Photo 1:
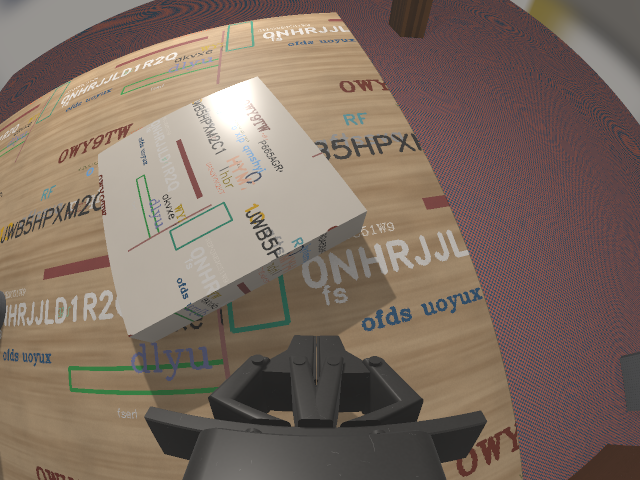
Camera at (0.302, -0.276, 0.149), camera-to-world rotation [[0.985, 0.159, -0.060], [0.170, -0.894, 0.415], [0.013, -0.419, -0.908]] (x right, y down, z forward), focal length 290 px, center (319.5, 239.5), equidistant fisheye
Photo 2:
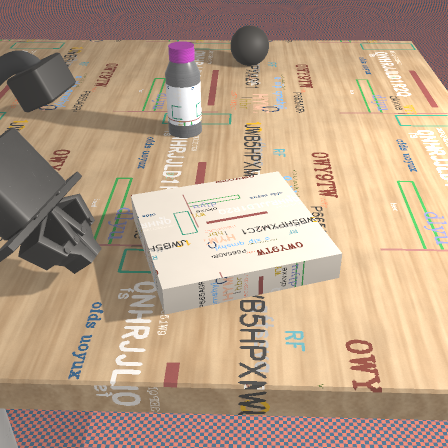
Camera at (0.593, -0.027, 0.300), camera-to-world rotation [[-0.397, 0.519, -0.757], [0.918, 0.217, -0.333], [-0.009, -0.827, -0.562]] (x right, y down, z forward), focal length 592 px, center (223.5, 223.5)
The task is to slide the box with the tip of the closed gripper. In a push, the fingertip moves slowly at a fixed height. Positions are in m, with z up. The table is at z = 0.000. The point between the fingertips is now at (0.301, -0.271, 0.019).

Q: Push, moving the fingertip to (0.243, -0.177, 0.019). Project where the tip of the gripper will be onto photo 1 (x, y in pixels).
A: (247, 167)

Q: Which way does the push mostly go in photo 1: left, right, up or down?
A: up

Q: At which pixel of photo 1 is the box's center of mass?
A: (204, 184)

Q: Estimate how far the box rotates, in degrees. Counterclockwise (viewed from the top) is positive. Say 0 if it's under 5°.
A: 20

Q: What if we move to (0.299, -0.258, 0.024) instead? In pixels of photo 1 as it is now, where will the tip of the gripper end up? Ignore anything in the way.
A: (316, 324)

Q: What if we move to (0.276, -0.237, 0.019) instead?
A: (276, 272)

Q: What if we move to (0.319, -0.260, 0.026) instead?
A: (361, 335)
